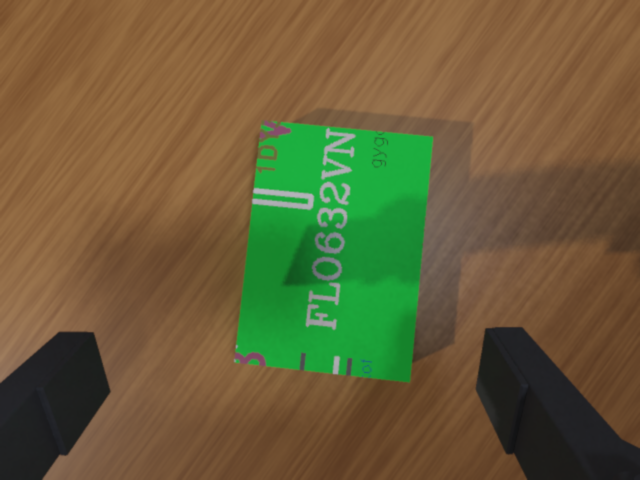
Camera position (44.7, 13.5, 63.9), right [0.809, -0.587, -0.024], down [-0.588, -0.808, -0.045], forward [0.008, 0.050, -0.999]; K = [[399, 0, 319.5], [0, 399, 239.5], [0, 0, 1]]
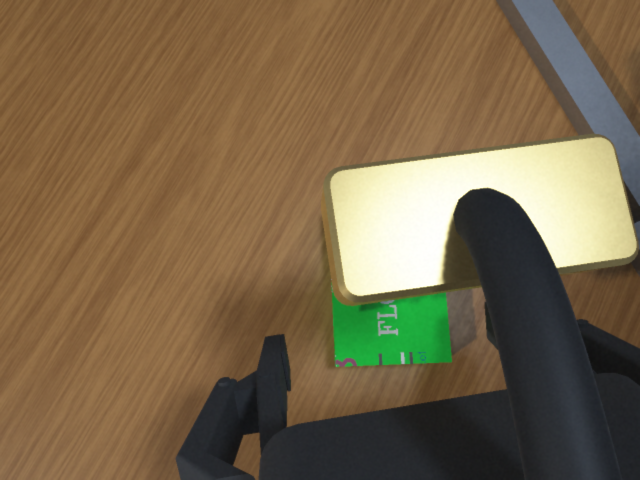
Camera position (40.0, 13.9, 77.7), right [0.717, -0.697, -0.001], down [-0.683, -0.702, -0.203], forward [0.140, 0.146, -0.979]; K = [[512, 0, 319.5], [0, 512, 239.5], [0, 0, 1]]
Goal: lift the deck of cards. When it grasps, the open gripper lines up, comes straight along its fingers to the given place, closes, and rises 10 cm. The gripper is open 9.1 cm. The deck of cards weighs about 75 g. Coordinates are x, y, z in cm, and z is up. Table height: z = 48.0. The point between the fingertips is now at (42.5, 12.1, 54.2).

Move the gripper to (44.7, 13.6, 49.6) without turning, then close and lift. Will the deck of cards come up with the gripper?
Yes.
